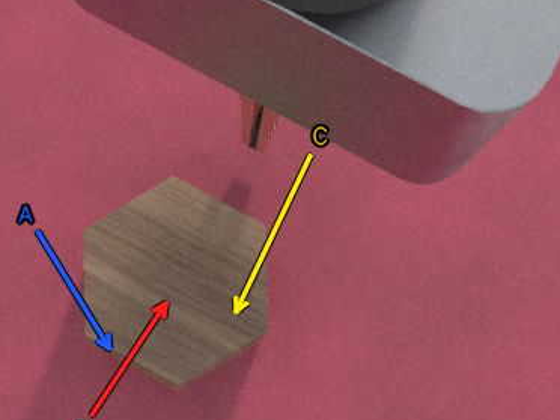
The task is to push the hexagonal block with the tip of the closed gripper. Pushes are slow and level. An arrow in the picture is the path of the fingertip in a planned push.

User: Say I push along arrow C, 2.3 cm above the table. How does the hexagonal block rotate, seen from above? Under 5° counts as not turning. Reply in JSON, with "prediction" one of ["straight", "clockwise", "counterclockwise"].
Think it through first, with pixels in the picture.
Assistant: The push goes from (310, 155) to (236, 311).
In the picture, it goes mostly down.
The center of mass is at (175, 288).
The push's line passes right of the center of mass.
Pushing down, right of the center of mass, turns it clockwise.
Answer: {"prediction": "clockwise"}
